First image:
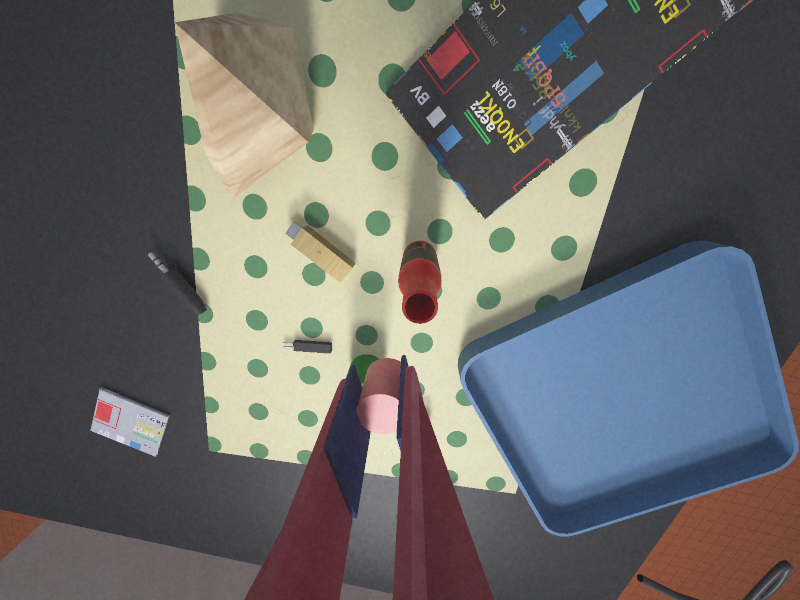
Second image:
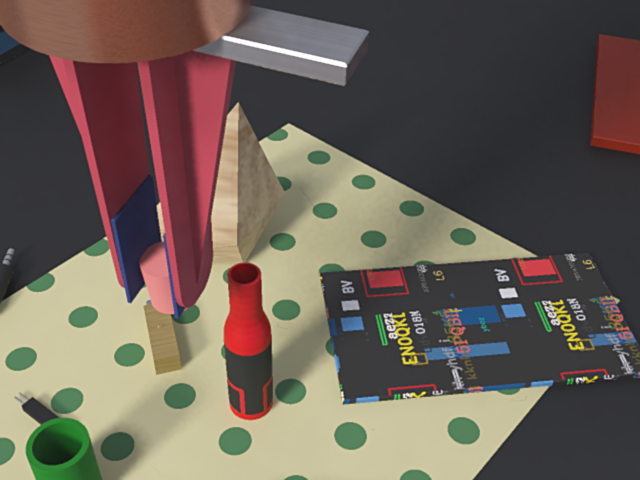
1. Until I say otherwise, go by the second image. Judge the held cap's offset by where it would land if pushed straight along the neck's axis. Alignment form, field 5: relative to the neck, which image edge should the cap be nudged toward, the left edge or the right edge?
Right edge
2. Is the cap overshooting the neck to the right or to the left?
left
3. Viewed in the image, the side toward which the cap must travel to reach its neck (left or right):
Right
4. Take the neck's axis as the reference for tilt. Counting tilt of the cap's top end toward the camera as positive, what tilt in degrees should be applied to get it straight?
-2.8°
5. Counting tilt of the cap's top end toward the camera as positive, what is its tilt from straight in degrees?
2.8°
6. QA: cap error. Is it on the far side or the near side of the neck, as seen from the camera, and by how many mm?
Near side, 11.2 mm
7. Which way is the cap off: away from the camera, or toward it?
toward
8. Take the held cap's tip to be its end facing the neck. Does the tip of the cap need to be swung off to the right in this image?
No.
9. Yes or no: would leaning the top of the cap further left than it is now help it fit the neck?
no
